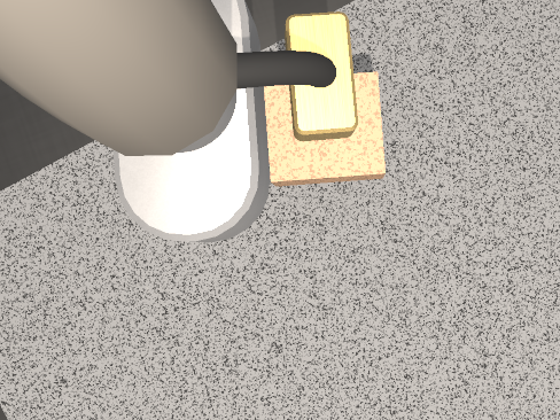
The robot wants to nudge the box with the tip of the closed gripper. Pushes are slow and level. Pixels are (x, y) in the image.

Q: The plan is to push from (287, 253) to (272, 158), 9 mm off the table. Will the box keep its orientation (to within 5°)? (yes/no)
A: no

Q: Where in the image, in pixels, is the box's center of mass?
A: (325, 131)

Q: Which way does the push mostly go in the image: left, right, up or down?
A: up
